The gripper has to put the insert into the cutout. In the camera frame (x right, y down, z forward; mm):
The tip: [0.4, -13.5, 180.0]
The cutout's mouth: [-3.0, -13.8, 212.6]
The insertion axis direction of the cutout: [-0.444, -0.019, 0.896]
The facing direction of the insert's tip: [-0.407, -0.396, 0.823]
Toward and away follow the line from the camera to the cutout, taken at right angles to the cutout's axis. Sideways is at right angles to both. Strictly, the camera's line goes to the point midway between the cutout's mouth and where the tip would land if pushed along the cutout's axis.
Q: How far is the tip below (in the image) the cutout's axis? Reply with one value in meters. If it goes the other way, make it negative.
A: -0.0017
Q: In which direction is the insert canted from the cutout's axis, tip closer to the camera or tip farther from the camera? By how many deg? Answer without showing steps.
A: 3 degrees farther
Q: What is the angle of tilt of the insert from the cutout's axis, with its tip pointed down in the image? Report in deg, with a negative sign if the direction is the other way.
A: -22
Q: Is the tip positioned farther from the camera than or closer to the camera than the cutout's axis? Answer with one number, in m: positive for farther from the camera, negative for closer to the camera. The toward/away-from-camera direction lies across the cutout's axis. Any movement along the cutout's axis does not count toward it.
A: -0.0113
